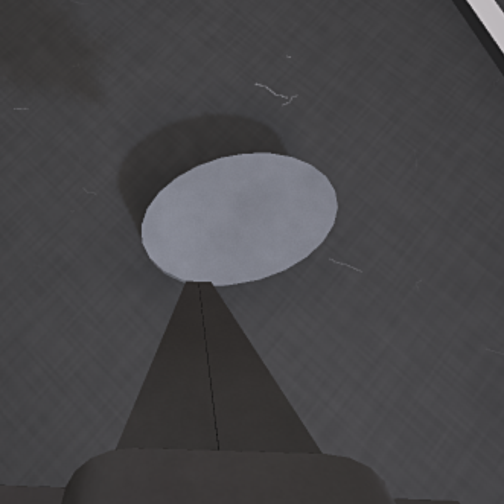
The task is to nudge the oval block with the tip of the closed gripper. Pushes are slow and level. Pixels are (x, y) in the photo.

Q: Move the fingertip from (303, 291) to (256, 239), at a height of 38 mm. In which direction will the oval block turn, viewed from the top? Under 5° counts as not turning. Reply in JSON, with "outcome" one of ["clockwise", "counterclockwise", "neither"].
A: {"outcome": "neither"}
